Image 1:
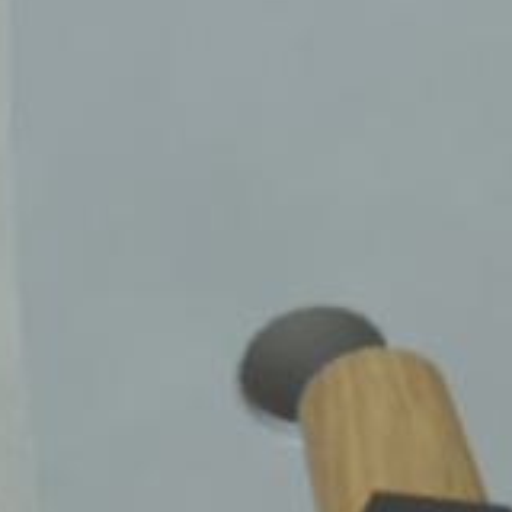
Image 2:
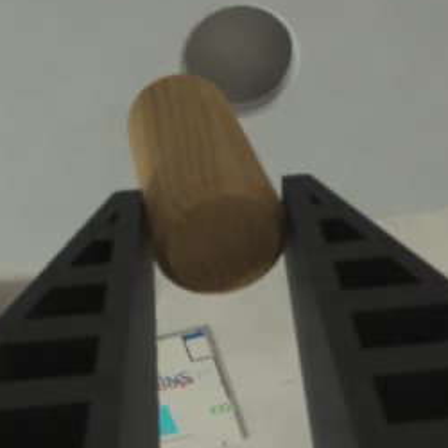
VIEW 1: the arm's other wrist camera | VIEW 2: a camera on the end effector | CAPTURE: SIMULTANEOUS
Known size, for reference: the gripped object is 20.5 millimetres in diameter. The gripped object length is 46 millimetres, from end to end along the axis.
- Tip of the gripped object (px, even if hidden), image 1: [371, 399]
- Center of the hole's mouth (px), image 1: [318, 378]
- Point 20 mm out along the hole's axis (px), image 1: [334, 443]
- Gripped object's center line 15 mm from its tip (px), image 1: [391, 473]
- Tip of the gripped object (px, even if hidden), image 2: [178, 121]
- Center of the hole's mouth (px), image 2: [240, 62]
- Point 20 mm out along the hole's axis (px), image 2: [247, 98]
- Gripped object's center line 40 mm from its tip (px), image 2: [216, 225]
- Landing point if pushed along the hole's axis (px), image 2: [177, 62]
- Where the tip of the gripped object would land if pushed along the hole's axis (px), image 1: [338, 302]

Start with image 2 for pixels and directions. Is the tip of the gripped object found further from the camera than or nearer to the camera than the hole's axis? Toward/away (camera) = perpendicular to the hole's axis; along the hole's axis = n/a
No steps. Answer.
Nearer

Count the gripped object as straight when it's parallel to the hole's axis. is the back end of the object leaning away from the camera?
no

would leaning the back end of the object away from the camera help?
yes

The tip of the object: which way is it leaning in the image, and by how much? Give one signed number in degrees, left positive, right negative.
8°

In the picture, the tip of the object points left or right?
left
